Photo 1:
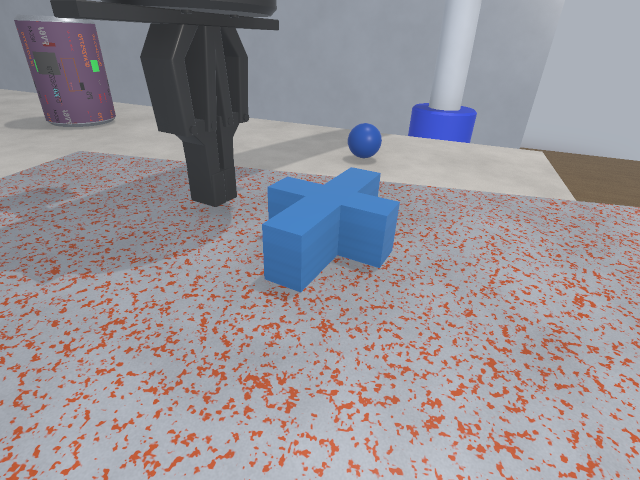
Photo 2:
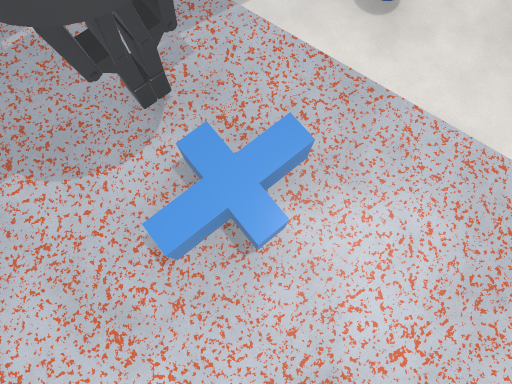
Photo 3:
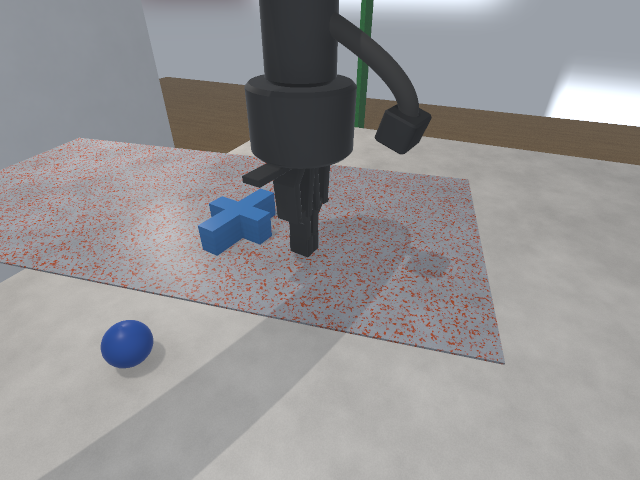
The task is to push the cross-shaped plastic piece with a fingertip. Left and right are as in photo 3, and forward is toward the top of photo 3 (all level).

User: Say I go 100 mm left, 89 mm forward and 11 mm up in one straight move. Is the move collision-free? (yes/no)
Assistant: no
